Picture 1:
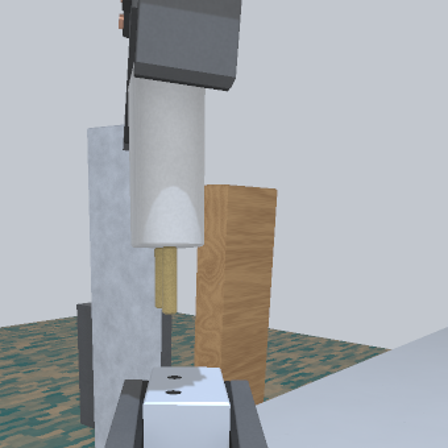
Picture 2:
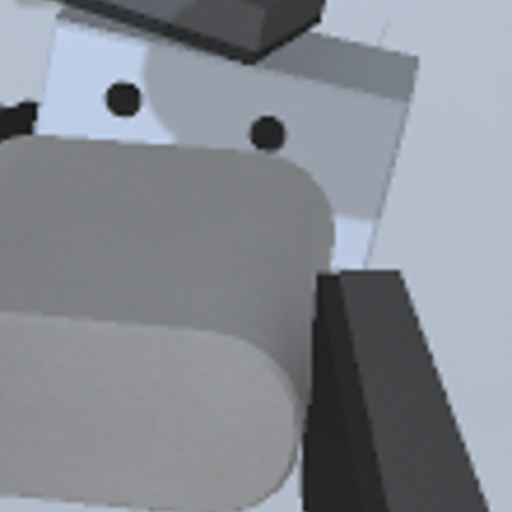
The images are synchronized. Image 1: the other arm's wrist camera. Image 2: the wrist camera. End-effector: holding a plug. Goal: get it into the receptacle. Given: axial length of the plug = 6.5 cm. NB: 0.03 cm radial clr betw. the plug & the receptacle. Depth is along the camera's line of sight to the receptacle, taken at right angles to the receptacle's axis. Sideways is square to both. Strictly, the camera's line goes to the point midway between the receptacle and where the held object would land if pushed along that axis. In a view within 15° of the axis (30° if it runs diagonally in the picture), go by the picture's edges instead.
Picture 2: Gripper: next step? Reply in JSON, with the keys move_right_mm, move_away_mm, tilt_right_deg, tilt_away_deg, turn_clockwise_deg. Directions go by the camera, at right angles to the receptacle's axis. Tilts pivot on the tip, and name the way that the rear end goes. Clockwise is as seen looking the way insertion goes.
{"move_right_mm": 0.5, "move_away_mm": 2.5, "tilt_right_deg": -2, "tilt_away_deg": 1, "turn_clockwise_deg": 9}
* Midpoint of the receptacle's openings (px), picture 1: [173, 384]
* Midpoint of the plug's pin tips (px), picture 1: [165, 310]
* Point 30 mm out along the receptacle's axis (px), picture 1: [174, 287]
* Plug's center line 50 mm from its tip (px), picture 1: [164, 132]
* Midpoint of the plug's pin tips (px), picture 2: [169, 161]
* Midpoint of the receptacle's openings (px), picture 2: [195, 116]
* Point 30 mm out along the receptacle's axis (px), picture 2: [154, 203]
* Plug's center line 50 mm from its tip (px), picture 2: [98, 344]
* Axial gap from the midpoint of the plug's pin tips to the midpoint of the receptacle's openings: 22.9 mm
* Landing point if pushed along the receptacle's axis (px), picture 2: [199, 98]
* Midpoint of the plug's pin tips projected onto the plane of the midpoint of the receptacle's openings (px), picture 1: [165, 384]

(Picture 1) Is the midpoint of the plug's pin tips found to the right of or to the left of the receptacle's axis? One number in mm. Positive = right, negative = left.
-2.6
